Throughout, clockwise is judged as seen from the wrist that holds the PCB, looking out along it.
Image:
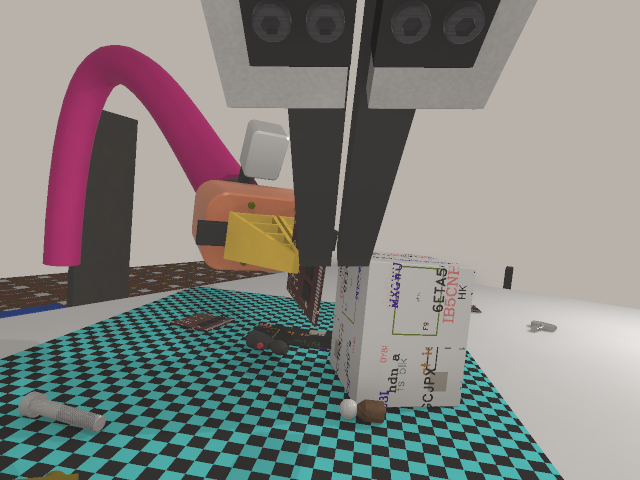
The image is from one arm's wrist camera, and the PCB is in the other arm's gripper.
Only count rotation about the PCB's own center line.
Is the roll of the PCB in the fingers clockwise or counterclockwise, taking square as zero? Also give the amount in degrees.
clockwise, 4.5°
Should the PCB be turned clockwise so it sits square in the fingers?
no
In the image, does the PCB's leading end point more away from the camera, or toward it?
toward
